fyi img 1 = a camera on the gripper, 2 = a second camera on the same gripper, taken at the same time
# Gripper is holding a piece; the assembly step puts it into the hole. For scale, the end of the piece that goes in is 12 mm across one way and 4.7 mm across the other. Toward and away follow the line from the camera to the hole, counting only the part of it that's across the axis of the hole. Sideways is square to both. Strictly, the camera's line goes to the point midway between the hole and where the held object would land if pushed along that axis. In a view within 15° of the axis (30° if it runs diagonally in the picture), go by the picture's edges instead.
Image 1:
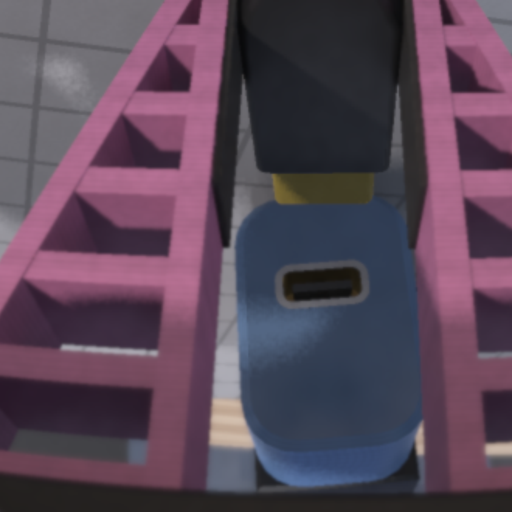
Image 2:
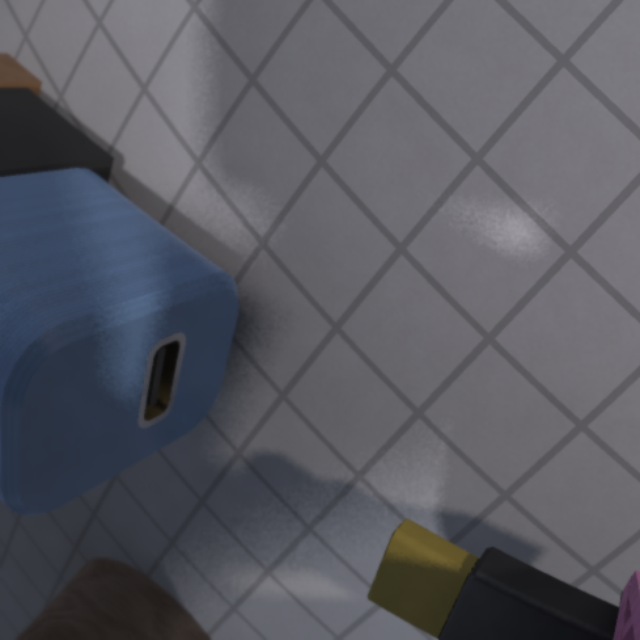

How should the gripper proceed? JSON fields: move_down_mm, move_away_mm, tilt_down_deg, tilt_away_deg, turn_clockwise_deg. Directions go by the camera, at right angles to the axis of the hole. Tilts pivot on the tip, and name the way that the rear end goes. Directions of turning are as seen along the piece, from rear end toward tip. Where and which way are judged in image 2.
{"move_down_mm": -2.4, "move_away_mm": 2.0, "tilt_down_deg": 0, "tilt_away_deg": 0, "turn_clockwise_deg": -5}
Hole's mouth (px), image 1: (322, 284)
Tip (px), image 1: (323, 188)
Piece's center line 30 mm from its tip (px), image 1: (320, 39)
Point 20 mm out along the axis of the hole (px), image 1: (320, 231)
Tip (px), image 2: (385, 558)
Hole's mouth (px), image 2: (161, 381)
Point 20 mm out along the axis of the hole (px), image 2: (273, 465)
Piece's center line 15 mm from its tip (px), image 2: (498, 620)
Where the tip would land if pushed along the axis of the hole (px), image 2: (145, 390)
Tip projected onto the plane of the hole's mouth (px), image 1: (325, 301)
